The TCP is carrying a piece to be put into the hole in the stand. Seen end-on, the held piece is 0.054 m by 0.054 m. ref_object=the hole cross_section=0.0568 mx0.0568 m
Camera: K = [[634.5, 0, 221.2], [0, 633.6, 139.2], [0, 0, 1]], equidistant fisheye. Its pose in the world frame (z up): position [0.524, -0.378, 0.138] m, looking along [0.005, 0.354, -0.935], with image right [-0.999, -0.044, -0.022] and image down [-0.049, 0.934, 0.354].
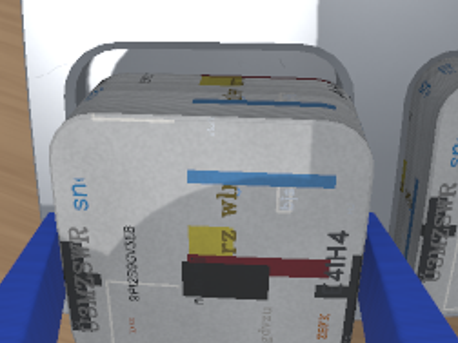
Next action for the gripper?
Swing the piece's rear end 3° right, pivoting on its leading end. Move the piece 2.7 mm left and 1.4 mm towards the camera. Then guide it straight in.
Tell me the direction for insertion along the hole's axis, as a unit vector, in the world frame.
[0.00, 0.00, -1.00]
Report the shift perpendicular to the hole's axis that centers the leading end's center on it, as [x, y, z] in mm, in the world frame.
[2.6, -1.5, 0.0]
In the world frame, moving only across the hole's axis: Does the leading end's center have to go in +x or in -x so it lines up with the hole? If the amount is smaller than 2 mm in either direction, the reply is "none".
+x
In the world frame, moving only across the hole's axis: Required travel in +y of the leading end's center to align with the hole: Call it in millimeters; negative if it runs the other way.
-1.5
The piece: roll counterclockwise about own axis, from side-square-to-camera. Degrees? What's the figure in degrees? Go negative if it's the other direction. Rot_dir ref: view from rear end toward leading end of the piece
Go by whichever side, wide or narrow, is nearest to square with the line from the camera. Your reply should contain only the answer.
9
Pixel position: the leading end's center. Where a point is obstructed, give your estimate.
[219, 199]
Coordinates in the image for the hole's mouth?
[207, 180]
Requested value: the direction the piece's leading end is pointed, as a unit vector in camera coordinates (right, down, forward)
[0.08, -0.37, 0.93]
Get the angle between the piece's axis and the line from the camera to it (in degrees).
28°
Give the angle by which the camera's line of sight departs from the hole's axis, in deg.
25°
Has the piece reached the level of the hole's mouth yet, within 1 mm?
No
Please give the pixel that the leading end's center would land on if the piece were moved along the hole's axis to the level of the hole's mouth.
[219, 187]
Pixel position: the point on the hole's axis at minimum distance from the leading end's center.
[206, 191]
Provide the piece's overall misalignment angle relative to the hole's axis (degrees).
3°
